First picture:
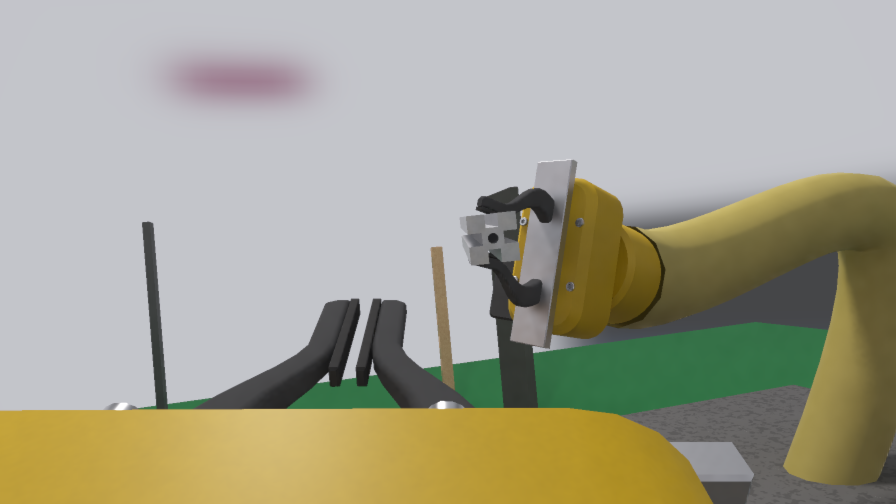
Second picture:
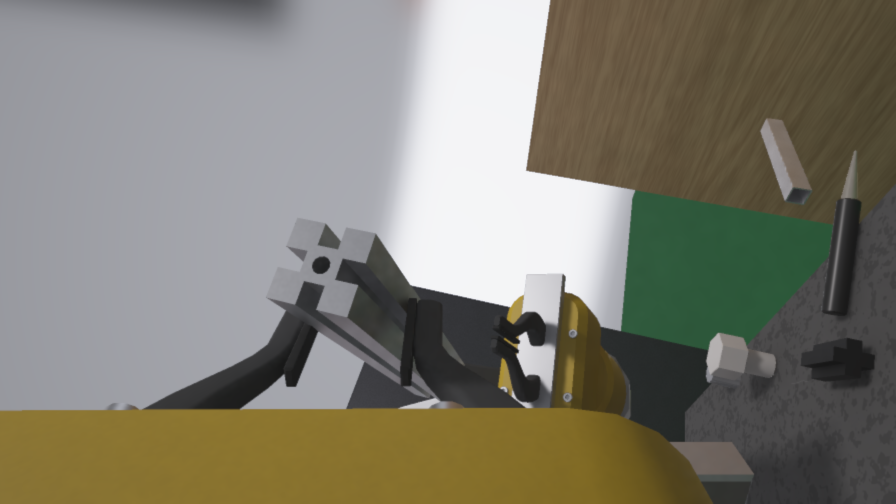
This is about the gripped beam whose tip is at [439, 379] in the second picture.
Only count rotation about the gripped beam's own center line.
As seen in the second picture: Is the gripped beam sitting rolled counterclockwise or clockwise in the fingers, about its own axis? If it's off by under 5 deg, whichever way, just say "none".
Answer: clockwise
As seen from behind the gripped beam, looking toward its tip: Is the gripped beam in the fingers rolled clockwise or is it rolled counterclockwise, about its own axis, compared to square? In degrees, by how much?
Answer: 16 deg clockwise
